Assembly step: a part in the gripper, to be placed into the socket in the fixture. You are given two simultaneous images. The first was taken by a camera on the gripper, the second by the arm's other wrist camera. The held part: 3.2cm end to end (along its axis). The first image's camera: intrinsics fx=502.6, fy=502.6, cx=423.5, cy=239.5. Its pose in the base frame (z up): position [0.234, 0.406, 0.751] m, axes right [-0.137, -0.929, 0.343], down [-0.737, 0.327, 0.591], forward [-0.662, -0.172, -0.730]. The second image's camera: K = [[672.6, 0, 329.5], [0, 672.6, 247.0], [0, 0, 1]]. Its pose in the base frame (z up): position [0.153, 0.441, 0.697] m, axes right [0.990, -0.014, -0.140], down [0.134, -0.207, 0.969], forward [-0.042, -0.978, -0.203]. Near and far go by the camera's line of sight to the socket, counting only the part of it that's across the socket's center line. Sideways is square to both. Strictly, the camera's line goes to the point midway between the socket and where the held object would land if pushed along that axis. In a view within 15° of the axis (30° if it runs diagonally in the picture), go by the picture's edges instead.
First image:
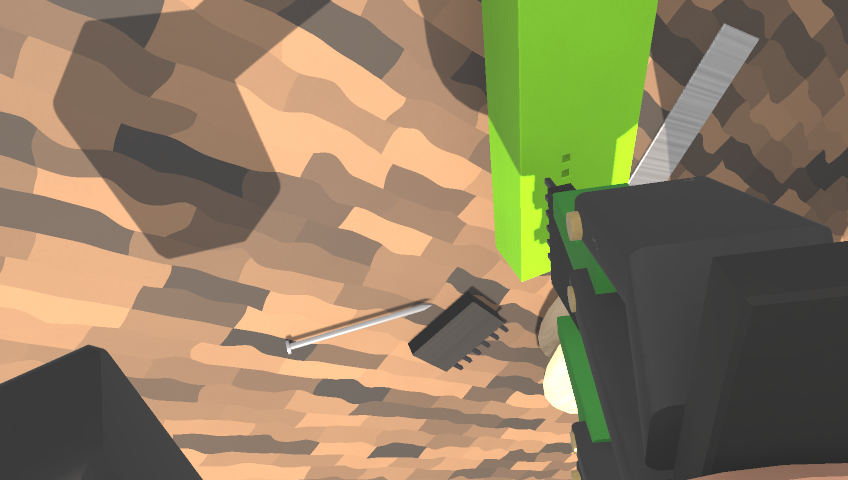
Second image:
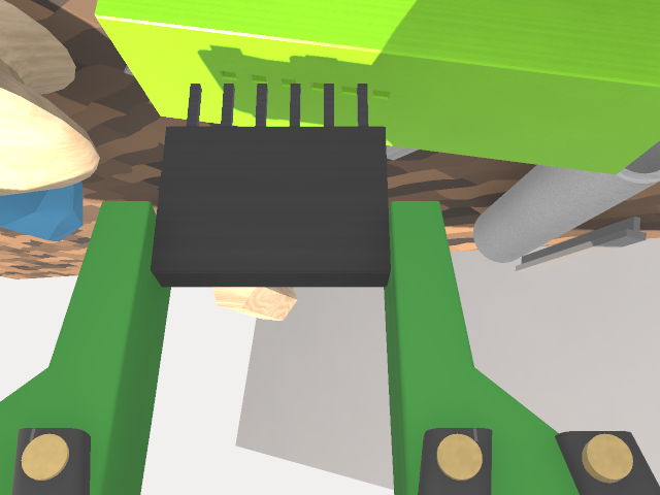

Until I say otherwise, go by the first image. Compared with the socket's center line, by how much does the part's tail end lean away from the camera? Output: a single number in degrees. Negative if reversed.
-13
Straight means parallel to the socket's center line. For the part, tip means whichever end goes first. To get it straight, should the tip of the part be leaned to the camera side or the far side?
Lean it 13° to the camera side.
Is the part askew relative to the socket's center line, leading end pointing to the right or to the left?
Right
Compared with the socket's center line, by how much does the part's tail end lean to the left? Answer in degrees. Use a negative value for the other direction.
5
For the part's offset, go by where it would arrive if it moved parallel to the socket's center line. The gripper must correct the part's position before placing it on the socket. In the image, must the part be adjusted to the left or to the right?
To the right
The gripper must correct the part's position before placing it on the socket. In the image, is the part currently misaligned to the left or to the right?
To the left
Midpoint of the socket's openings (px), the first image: [564, 195]
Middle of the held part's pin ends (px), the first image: [548, 219]
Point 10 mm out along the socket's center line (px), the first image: [584, 214]
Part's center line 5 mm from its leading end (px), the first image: [554, 228]
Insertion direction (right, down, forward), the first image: [-0.34, -0.59, 0.73]
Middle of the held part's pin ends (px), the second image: [279, 86]
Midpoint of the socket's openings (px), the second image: [304, 85]
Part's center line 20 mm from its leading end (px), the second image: [275, 203]
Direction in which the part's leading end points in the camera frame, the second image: [0.00, -0.92, 0.39]
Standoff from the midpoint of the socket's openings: 4 mm
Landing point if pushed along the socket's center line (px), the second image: [283, 60]
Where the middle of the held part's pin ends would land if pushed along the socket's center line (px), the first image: [540, 211]
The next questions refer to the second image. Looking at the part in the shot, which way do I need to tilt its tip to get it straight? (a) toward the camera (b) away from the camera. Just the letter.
a
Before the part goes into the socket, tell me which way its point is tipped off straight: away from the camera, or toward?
Away
